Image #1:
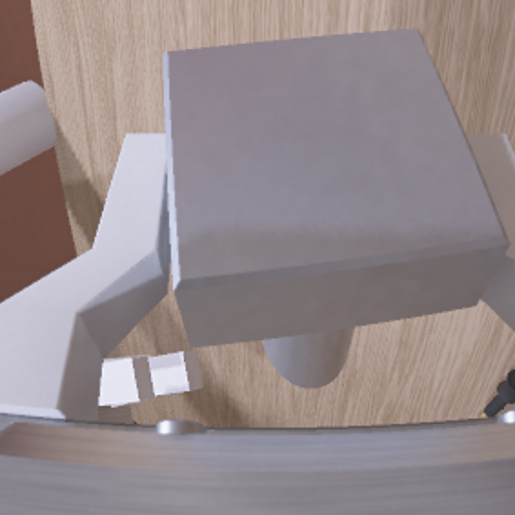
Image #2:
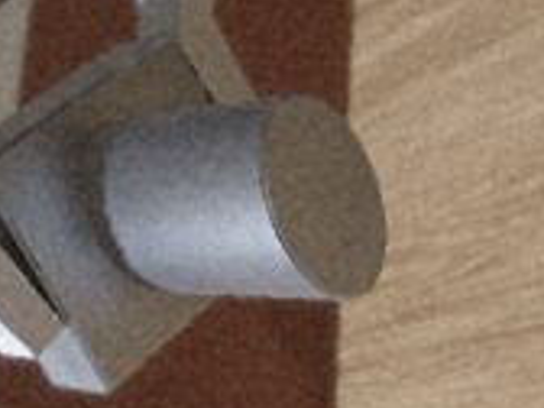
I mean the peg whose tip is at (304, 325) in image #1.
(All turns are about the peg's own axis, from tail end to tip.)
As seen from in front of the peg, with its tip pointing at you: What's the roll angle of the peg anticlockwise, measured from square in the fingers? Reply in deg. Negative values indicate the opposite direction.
-8
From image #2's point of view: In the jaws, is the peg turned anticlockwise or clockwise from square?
Clockwise
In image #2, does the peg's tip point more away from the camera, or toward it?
Toward
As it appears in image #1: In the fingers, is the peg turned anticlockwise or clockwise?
Anticlockwise
